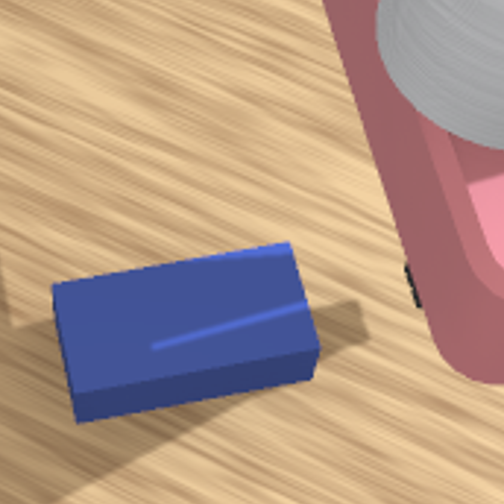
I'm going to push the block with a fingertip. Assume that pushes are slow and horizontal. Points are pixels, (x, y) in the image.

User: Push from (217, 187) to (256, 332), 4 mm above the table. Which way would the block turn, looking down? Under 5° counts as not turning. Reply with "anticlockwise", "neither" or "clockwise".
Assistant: clockwise
